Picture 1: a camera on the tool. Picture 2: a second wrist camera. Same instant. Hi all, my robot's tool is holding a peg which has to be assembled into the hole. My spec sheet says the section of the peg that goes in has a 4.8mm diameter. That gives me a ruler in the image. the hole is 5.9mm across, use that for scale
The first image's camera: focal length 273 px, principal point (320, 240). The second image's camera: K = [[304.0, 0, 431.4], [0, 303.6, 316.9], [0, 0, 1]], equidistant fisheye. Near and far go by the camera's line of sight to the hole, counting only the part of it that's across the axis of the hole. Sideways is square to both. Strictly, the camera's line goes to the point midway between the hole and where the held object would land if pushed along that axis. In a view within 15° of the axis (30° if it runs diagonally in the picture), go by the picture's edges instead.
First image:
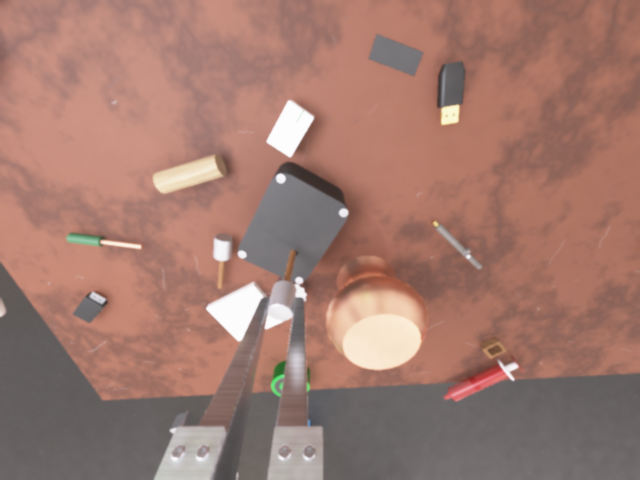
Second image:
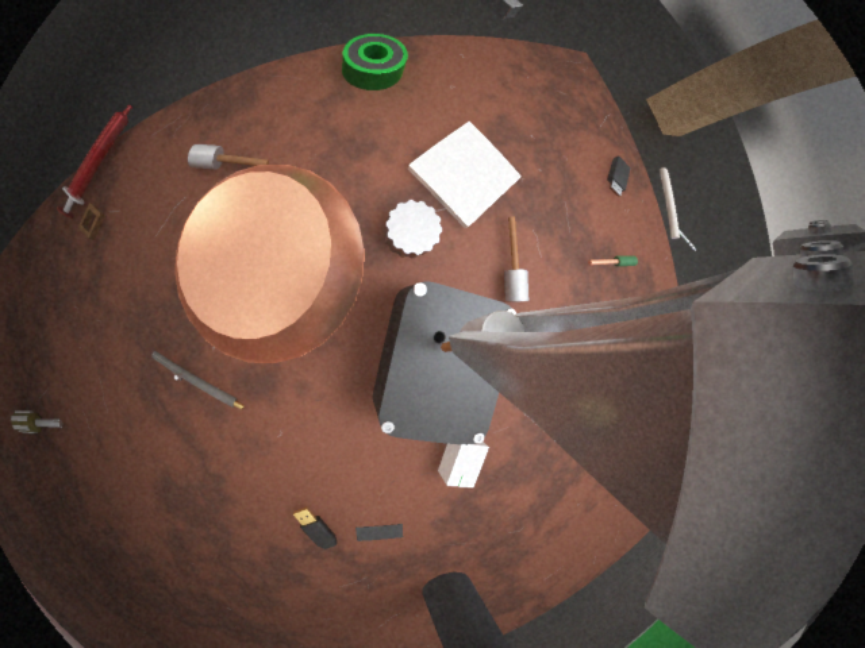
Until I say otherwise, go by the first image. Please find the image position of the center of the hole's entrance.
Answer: (294, 253)
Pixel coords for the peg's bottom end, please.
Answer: (293, 252)
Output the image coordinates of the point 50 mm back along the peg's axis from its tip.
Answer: (282, 302)
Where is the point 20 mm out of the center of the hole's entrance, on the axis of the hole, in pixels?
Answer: (292, 267)
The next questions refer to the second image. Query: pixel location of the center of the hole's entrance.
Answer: (439, 337)
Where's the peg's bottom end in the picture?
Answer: (445, 347)
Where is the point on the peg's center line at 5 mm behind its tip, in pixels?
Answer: (448, 346)
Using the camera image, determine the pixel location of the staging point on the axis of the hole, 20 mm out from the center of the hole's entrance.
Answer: (452, 341)
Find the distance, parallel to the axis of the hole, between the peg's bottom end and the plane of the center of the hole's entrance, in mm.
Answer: 5.7 mm
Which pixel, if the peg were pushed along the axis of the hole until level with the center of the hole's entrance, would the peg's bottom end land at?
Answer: (441, 345)
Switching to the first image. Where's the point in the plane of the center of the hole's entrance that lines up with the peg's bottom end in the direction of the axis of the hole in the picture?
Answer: (293, 248)
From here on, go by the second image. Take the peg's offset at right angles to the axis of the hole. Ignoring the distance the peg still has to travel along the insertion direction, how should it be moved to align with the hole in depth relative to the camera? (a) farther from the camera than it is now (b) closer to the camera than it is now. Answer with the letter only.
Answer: b
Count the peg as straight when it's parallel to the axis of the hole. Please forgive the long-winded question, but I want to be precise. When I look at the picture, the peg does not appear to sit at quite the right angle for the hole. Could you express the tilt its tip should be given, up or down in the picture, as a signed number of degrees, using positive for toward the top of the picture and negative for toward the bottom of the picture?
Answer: +10.7°
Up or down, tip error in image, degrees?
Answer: Down 10.7°
